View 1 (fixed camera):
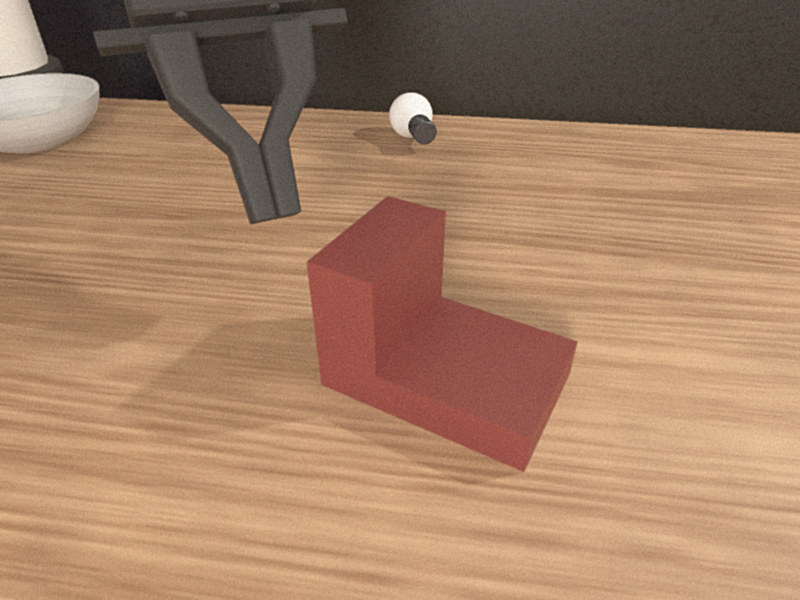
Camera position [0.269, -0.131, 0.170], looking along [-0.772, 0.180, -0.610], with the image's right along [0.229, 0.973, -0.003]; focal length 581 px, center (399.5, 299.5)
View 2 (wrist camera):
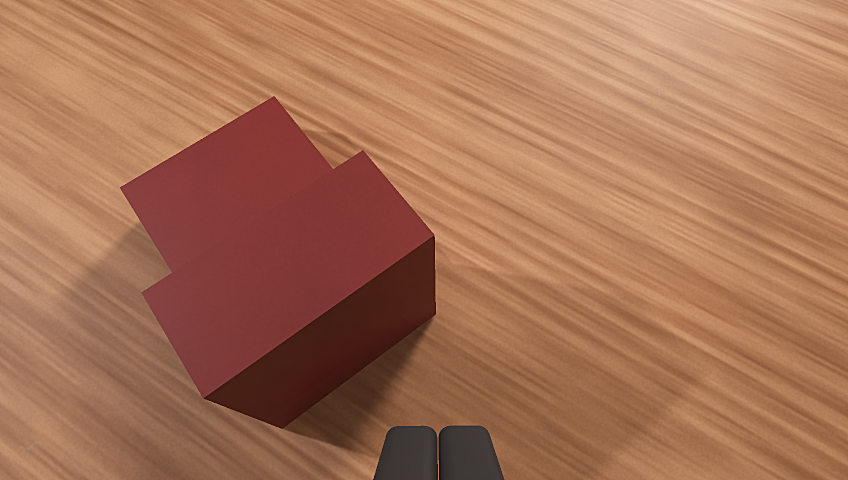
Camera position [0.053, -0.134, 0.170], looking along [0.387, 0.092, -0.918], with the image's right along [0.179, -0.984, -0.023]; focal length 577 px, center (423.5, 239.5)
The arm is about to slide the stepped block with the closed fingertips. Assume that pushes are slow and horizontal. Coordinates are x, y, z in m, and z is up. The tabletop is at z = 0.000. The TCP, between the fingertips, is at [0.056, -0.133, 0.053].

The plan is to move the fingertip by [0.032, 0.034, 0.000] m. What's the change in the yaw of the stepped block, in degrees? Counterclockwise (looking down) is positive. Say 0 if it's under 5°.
0

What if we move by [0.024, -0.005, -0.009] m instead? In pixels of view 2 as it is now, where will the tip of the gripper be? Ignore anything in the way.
[478, 360]

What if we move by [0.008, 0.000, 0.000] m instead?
[445, 426]

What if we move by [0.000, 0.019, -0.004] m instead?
[345, 451]
